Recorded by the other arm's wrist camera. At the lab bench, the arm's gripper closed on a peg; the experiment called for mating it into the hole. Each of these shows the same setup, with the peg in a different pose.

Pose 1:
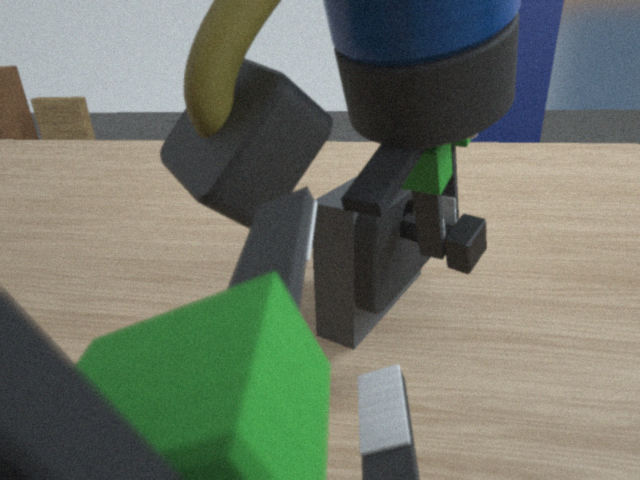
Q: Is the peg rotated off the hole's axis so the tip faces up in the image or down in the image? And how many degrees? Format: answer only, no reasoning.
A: up, 4°
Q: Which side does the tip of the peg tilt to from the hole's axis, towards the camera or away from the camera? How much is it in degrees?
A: away, 7°

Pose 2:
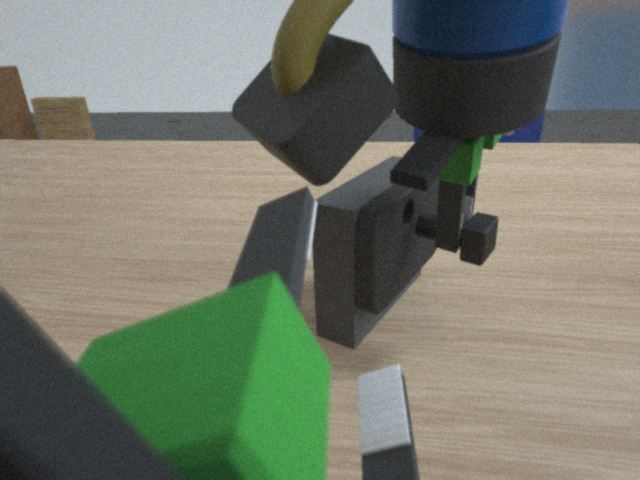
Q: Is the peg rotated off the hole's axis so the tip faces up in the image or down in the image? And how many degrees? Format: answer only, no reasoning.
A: up, 2°
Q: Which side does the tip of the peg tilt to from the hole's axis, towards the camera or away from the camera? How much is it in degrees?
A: away, 4°

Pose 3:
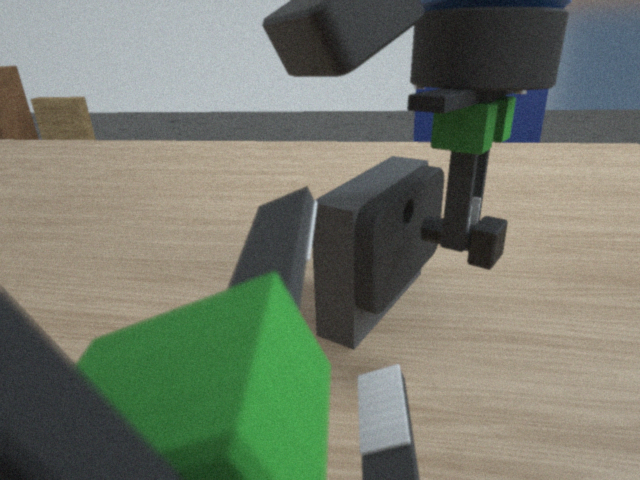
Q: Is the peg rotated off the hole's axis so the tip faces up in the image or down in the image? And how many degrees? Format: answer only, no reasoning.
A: up, 1°
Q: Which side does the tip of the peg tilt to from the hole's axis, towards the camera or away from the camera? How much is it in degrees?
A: away, 3°
